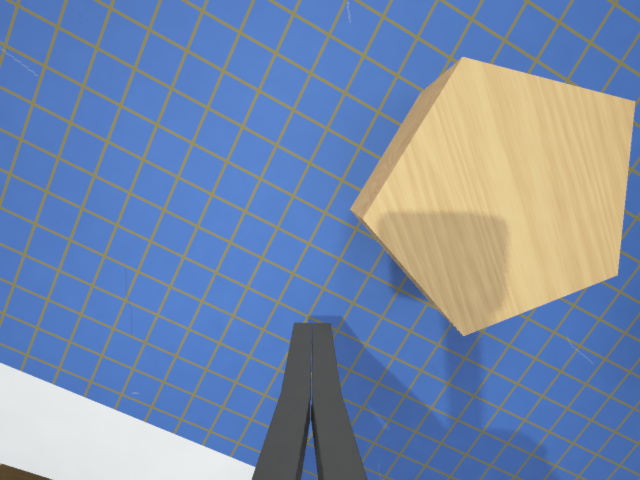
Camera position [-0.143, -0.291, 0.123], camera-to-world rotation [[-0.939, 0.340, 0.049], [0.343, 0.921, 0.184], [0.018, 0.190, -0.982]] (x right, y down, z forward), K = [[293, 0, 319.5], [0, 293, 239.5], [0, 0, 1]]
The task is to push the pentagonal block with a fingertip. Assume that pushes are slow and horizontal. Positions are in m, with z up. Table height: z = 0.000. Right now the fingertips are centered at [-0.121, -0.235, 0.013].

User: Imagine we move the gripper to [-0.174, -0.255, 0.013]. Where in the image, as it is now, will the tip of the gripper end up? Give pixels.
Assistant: [422, 245]

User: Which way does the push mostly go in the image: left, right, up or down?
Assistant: right

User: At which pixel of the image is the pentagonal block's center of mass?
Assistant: [478, 201]

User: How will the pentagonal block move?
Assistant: It slides along with almost no turn.
